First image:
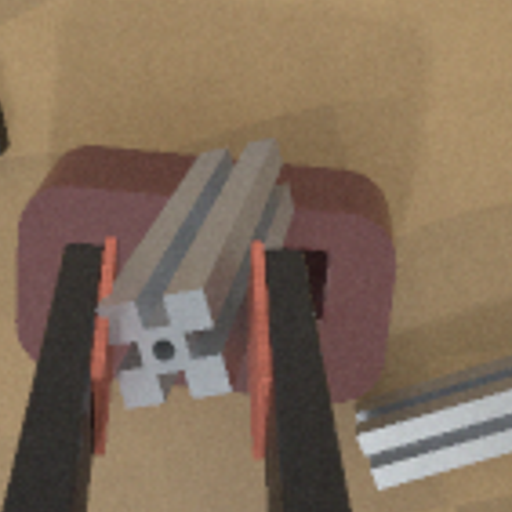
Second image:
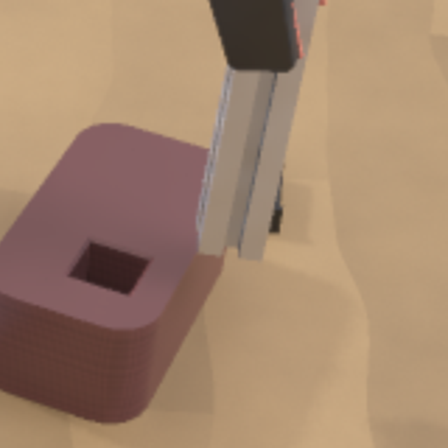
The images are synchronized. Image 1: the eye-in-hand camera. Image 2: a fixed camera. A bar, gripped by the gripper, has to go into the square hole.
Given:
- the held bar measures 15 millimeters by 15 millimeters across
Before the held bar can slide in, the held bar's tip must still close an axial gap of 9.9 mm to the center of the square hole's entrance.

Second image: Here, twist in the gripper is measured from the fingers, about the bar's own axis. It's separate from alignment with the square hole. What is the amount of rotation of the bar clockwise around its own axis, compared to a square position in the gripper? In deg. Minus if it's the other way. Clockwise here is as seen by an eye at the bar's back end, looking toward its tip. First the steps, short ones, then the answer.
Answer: Across its tip, its midline runs from (196, 235) to (260, 244)
Square in the fingers, that would run from (198, 230) to (259, 249)
So it's rolled about 17° counterclockwise
Answer: -17

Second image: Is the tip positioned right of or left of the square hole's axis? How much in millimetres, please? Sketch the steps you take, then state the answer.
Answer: Tip at (228, 239), square hole at (109, 265)
Gap along the axis ≈ 9.9 mm
Pushed straight in, it lands at (223, 273)
Its miss has a component of 113.1 px right
Scale that way ≈ 4.24 px/mm
Offset = 113.1 / 4.24 = 26.7 mm
Answer: 26.7 mm right

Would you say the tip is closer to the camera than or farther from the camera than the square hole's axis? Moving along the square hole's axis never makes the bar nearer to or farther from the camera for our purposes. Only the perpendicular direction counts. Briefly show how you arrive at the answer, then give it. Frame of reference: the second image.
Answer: The second image: tip at (228, 239), square hole at (109, 265)
The first image: tip at (247, 181), square hole at (289, 283)
Let g be the gap along the axis, d the offset away from the second image's camera, and s the offset to the right in the second image
s ≈ 26.7 mm
In the second image it looks 9.5 mm out along the axis: 0.79 g + 0.61 d - 0.02 s = 9.5
In the first image it looks -9.1 mm across the axis (right is positive): -0.98 d - 0.2 s = -9.1
Solving: g = 9.7 mm, d = 3.8 mm
Answer: farther

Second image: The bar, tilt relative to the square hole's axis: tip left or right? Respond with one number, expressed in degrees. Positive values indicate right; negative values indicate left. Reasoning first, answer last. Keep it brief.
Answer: Tip at (228, 239)
30 mm back along its center line: (251, 129)
If it were straight, that would be at (245, 134)
The difference has a component of 5.3 px right
At about 4.42 px/mm, that's 5.3 / 4.42 = 1.2 mm
Its back end leans asin(1.2 / 30) = 2° that way, so its tip points left
Answer: -2

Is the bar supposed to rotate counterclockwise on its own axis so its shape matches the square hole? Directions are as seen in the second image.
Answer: no

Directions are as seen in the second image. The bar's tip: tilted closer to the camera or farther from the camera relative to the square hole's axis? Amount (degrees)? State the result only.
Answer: 5° closer

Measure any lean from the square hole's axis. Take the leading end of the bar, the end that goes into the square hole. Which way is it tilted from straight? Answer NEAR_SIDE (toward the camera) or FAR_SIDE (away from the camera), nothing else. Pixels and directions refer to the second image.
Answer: NEAR_SIDE

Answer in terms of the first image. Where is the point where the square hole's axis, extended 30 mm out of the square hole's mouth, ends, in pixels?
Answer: (285, 350)

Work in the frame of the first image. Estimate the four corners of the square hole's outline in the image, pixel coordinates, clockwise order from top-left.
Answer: (255, 245), (329, 253), (322, 321), (249, 313)

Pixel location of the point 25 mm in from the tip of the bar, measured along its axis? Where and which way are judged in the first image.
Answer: (226, 224)

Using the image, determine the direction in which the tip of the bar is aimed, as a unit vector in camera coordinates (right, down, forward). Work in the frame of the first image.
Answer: [0.19, -0.26, 0.95]

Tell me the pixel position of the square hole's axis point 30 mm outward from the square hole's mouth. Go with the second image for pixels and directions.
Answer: (123, 161)

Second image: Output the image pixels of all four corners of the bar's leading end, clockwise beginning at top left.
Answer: (195, 218), (258, 226), (262, 261), (197, 253)

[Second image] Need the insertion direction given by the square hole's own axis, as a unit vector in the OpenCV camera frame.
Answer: [-0.09, 0.85, 0.52]

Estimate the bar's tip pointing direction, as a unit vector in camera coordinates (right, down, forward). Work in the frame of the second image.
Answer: [-0.14, 0.88, 0.44]

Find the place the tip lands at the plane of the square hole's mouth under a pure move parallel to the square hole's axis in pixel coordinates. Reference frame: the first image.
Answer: (250, 165)

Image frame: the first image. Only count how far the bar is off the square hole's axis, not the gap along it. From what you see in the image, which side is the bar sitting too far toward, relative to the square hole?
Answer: The left

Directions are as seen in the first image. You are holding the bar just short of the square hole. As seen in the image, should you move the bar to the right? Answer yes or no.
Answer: Yes
